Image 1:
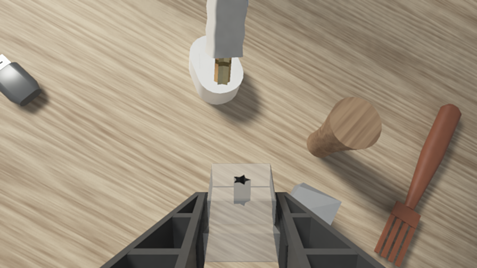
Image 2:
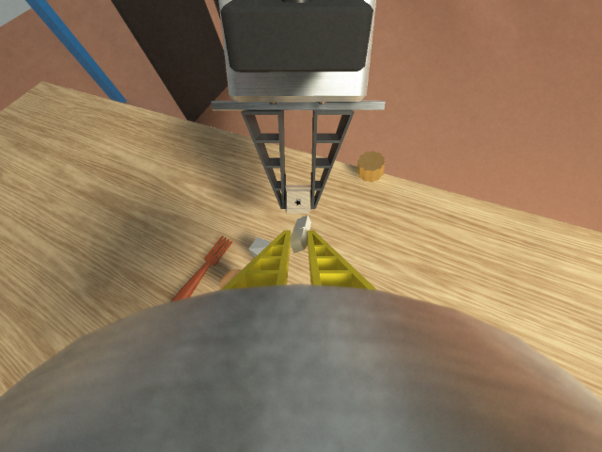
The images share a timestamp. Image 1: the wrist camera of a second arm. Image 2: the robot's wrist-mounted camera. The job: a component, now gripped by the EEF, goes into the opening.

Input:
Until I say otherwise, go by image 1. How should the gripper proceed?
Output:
Swing the component's tail end 5 deg left, pivoting on its tip. Turn it 23 deg clockwise, as seen from its tail end. Shift the component 0.52 cm right and 0.49 cm towards the camera. Then slide it straight in.
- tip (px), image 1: (222,82)
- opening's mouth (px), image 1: (241,179)
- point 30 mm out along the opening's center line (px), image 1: (241,82)
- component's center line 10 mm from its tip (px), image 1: (224,45)
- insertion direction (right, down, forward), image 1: [0.00, 0.88, 0.47]
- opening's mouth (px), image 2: (297,202)
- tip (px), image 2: (304,218)
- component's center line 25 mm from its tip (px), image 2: (301,229)
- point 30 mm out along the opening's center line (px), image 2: (297,212)
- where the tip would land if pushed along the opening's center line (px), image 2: (304,208)
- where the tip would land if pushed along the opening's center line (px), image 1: (224,170)
